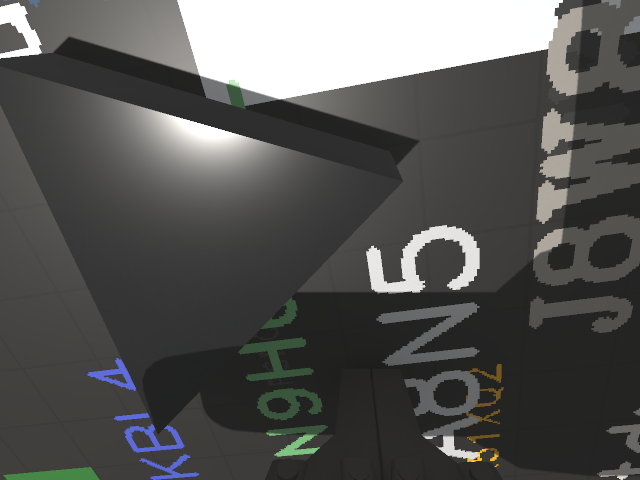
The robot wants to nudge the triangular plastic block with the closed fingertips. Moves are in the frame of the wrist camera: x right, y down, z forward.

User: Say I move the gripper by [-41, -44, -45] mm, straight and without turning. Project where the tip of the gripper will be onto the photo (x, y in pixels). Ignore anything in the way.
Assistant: [174, 240]

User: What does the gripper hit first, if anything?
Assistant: The triangular plastic block

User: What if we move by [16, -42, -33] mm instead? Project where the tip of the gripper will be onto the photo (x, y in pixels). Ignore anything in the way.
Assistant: [466, 249]
